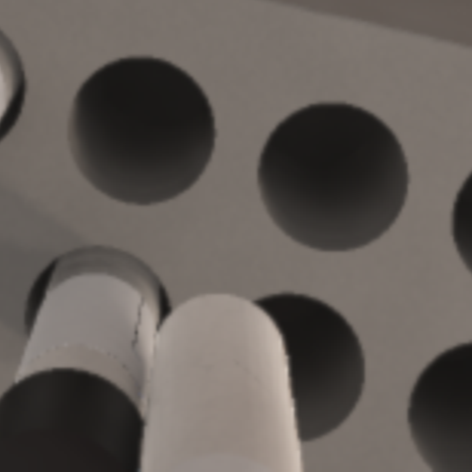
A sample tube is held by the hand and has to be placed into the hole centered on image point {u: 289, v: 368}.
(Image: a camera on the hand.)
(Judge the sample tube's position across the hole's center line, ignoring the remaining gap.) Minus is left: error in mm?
-7 mm
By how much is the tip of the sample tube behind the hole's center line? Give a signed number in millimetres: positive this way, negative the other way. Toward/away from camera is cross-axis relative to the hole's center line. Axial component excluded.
-8
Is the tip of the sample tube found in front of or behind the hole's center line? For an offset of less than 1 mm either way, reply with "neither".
In front
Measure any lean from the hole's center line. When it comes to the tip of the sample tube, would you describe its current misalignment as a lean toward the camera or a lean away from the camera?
Away
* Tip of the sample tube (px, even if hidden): (218, 358)
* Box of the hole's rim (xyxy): [215, 293, 364, 442]
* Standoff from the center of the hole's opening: 19 mm
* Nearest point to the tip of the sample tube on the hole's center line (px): (296, 451)
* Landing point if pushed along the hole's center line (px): (221, 285)
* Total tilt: 3°
